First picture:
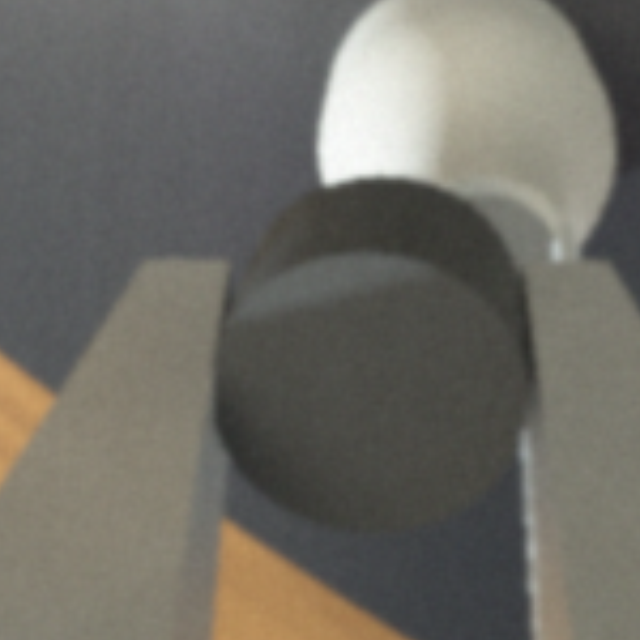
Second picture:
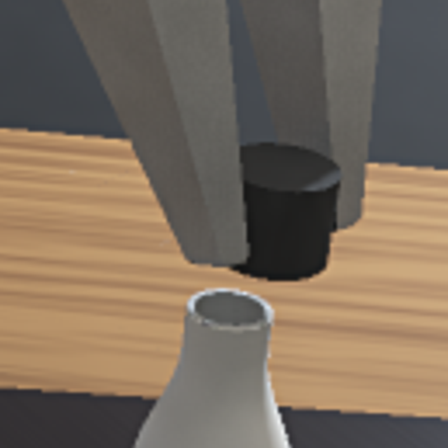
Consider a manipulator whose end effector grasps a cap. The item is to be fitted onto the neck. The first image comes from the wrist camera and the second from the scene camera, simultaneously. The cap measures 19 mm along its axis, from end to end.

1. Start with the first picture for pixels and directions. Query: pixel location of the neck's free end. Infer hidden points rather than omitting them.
x=482, y=267
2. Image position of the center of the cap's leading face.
x=383, y=301
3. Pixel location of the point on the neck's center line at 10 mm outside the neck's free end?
x=487, y=310
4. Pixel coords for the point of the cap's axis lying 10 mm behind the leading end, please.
x=375, y=349
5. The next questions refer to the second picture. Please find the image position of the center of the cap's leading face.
x=269, y=256
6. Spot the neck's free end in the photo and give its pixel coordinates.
x=229, y=308
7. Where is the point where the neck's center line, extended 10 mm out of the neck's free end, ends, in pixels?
x=234, y=262
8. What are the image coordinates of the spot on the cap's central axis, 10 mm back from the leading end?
x=276, y=209
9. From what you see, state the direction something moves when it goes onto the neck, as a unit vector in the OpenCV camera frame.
[-0.02, 0.88, 0.48]
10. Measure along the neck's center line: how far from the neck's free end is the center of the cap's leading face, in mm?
9.4 mm
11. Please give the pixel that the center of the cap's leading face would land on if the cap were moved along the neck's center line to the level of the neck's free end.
x=264, y=299
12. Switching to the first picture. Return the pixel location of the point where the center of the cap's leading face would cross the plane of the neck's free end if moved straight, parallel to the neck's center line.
x=385, y=261
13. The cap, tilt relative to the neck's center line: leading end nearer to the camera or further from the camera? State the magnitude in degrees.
0°
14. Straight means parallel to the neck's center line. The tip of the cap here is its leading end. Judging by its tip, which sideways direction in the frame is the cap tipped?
Right
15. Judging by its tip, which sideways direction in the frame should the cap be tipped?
Left
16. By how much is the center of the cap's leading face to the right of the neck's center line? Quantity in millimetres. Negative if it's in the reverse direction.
-8.3
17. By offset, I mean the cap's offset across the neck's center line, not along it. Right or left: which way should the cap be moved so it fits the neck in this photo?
right
